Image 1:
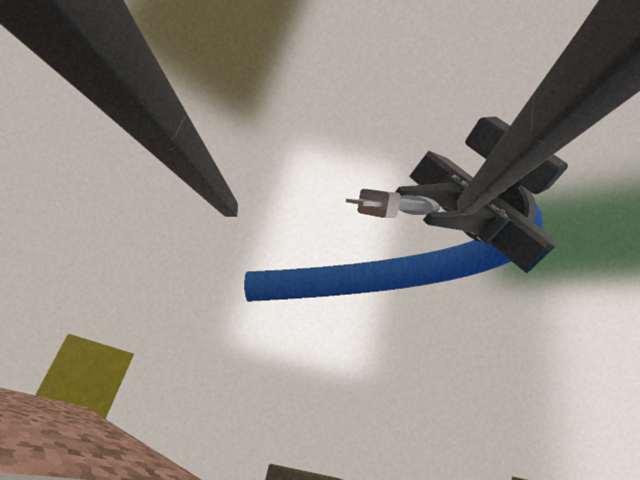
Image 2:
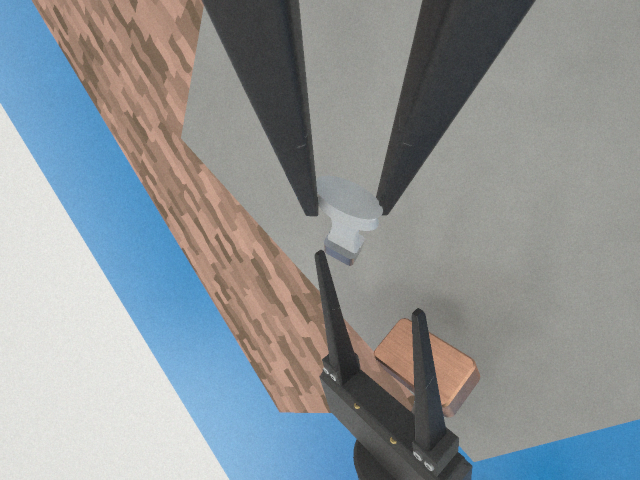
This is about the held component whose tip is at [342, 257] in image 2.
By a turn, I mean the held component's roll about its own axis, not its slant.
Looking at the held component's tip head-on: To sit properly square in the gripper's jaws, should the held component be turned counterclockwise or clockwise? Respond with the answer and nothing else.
clockwise
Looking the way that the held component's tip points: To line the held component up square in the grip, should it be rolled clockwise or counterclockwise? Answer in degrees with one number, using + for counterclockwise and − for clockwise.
30
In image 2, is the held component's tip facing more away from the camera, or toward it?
away
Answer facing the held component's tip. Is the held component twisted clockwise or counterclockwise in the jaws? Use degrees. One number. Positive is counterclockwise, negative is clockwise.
30
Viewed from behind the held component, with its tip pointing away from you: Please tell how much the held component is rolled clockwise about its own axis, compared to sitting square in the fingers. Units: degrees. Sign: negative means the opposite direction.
30
